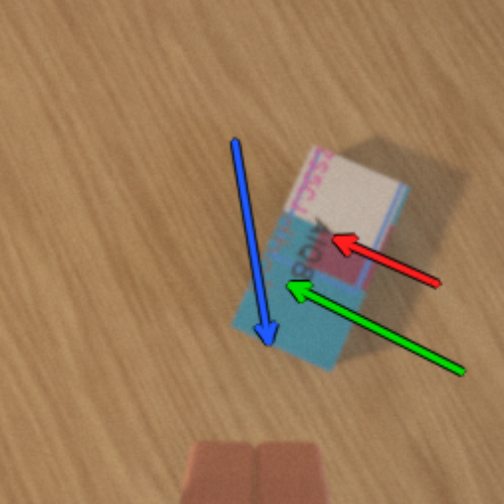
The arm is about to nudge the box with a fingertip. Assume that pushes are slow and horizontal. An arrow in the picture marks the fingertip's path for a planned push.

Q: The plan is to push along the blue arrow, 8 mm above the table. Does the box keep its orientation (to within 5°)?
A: No

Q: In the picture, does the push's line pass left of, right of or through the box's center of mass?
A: Left of it

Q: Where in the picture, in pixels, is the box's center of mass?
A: (318, 260)

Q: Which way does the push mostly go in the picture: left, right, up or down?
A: down
